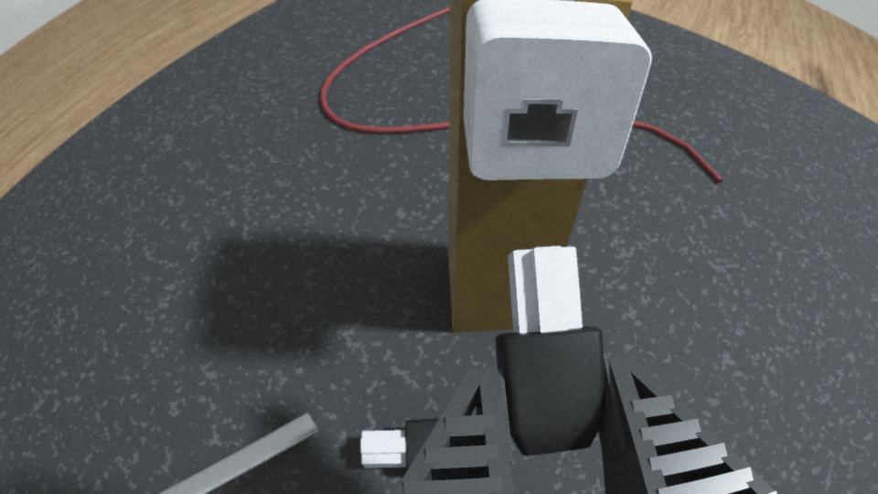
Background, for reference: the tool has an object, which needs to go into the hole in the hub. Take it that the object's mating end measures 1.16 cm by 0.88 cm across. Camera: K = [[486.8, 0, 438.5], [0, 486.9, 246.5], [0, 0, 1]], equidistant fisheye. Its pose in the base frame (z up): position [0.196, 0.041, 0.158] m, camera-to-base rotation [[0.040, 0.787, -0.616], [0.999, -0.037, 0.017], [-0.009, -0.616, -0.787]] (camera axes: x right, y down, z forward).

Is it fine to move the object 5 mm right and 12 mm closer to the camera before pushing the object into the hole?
Not yet. Swing the object's back end 8° right and 29° closer to the camera, pivoting on its leading end. Then make that move, and slide it straight in.

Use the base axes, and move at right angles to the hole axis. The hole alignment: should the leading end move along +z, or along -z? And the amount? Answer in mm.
+z, 13 mm

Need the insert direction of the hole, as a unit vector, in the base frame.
[-1.00, 0.00, 0.00]

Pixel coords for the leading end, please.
[540, 250]

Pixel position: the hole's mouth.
[539, 128]

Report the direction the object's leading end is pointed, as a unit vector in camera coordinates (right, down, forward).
[-0.06, -0.99, 0.14]

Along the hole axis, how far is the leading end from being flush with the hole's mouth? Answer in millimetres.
20 mm

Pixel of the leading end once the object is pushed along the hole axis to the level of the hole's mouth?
[524, 175]

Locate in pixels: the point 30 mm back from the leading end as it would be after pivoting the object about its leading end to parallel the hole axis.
[569, 403]
